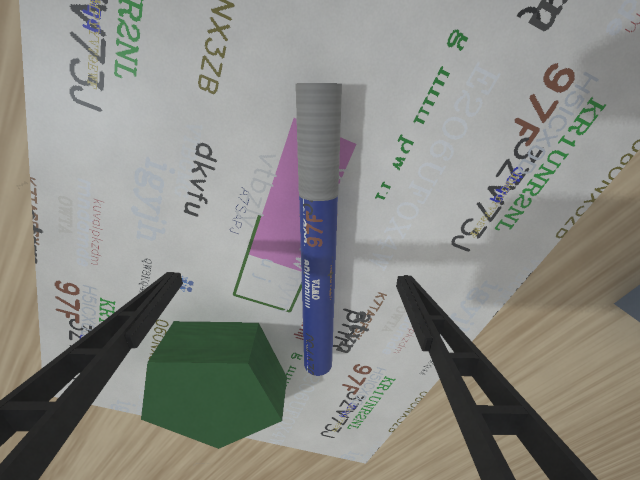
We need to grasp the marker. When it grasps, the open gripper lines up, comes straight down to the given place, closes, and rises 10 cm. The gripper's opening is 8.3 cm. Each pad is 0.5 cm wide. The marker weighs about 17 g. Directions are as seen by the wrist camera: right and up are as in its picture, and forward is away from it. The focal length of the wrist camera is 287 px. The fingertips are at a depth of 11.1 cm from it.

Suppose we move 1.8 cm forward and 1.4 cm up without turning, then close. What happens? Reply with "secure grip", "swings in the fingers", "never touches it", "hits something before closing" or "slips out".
secure grip
